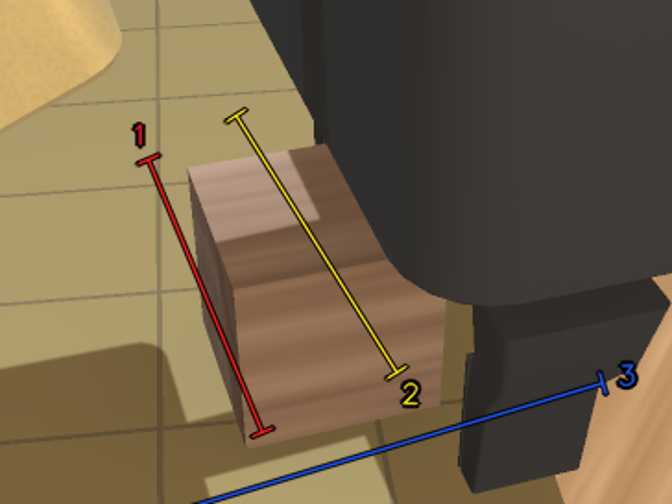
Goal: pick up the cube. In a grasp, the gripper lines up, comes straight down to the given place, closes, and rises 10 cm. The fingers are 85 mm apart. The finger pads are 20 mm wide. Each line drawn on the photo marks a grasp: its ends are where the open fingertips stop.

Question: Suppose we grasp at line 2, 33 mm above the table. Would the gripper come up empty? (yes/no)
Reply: no
